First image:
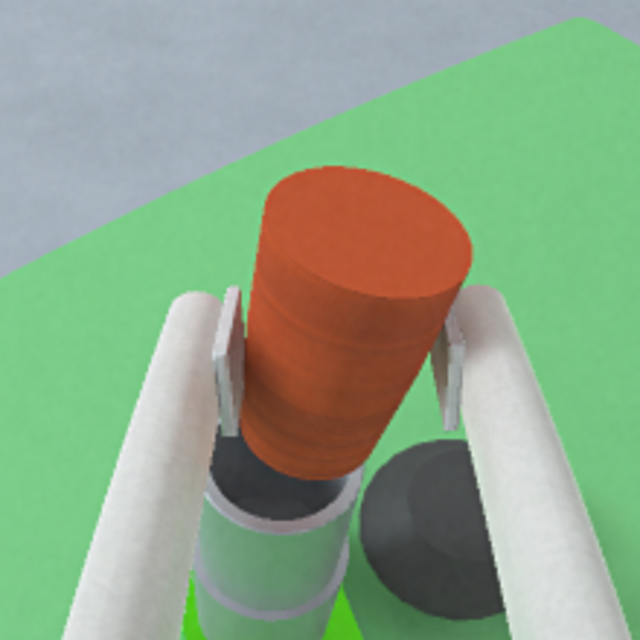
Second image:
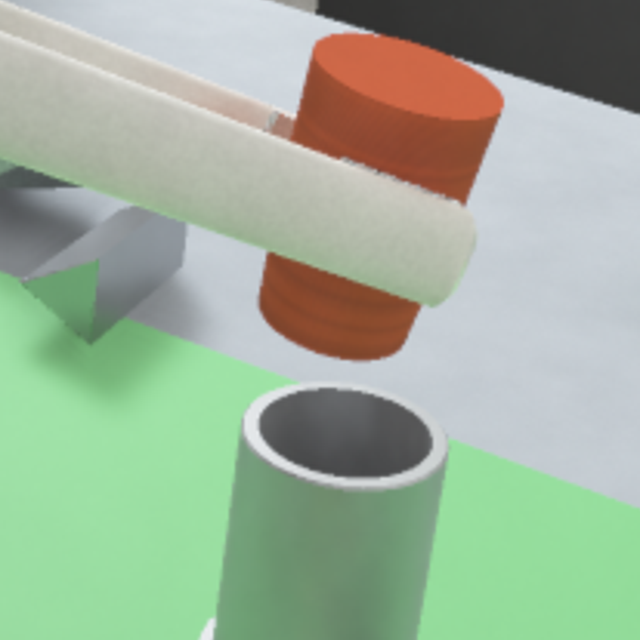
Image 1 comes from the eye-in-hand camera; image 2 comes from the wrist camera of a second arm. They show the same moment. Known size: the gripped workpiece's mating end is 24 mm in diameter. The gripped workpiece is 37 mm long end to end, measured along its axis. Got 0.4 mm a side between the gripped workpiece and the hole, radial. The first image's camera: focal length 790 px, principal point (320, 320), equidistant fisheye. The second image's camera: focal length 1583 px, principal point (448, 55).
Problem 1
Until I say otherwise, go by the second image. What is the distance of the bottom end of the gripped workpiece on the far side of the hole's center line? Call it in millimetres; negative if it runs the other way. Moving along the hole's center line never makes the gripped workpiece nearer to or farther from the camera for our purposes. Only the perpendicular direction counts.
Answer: -5.2
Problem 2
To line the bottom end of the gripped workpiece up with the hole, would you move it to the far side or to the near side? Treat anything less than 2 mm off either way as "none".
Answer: Far side
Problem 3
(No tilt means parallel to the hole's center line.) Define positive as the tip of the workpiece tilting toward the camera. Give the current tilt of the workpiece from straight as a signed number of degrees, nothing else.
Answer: -4
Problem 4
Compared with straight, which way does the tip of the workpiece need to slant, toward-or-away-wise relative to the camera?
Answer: Toward the camera
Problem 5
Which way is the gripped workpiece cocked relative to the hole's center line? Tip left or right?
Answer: Left
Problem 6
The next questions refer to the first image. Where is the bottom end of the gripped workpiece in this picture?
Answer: (308, 423)
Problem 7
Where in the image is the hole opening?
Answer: (279, 456)
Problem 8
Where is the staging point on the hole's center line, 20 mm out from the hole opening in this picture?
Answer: (287, 388)
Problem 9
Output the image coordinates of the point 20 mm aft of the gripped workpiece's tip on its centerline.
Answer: (339, 326)
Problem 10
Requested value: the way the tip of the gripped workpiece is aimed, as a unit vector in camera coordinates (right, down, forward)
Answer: [-0.21, 0.72, 0.66]
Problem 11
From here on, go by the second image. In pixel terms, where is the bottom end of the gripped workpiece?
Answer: (332, 317)
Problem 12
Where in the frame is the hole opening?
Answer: (346, 431)
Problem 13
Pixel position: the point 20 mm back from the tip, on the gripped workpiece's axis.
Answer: (373, 187)
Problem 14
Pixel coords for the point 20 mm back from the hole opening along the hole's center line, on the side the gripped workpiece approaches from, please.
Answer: (365, 302)
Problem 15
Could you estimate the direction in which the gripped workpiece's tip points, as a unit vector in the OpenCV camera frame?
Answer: [-0.29, 0.90, 0.32]
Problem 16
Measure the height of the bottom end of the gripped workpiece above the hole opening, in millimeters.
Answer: 19.6 mm
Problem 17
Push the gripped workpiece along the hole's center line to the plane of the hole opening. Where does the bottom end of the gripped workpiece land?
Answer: (314, 445)
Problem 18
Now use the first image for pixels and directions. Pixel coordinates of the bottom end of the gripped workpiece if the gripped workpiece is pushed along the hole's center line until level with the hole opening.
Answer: (298, 486)
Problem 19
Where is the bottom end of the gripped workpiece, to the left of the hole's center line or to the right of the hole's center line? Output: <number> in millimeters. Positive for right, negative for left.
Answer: 3.8
